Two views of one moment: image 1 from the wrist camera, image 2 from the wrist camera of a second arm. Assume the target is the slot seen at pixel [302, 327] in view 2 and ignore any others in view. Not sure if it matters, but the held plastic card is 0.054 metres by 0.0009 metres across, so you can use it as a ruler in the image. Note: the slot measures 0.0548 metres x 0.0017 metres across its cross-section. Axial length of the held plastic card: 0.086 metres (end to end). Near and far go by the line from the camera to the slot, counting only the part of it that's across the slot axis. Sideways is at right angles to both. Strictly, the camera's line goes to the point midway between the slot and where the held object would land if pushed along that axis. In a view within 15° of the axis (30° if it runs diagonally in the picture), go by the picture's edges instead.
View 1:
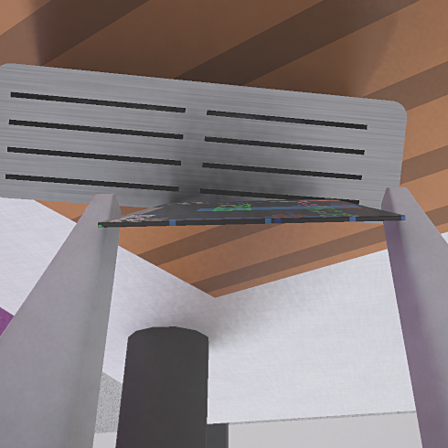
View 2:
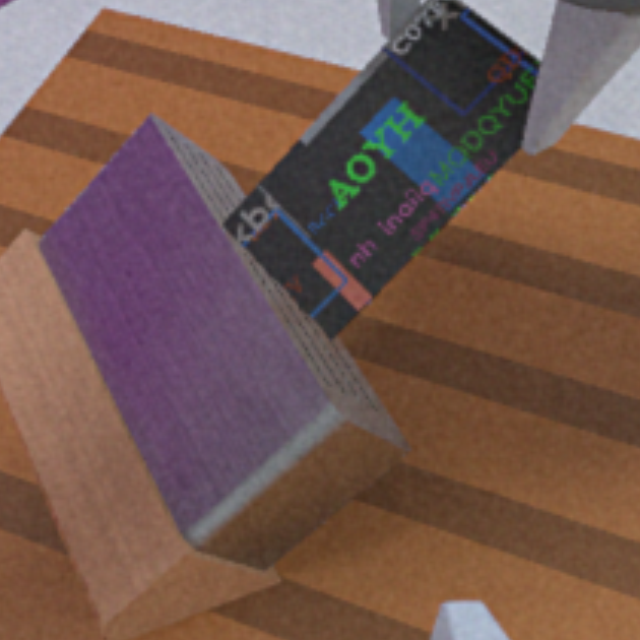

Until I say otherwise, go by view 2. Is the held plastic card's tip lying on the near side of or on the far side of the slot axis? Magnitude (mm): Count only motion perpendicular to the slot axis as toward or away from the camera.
1.6 mm to the near side
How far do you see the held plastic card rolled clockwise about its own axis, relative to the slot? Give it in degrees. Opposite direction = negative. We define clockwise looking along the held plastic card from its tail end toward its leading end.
-6
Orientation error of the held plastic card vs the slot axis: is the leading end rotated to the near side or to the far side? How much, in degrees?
10° to the near side
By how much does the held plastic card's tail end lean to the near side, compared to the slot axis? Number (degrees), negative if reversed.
-10
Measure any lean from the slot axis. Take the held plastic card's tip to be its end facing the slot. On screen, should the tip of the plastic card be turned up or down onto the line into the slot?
up
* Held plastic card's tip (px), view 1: (250, 202)
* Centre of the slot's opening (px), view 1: (283, 171)
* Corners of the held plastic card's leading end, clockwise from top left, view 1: (172, 202), (328, 198), (328, 201), (172, 205)
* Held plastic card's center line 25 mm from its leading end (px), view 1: (250, 205)
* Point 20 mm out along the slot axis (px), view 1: (296, 177)
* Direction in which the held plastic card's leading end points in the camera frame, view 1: [0.01, 0.03, 1.00]
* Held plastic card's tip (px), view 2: (274, 280)
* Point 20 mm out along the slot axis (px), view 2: (354, 278)
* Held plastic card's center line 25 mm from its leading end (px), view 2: (338, 212)
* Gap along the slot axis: 3.6 mm
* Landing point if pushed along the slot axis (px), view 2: (265, 289)
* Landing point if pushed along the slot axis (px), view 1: (249, 200)
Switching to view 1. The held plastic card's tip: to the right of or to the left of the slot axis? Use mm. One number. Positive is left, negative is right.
+11.6
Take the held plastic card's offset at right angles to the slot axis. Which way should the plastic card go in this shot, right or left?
It should go right.
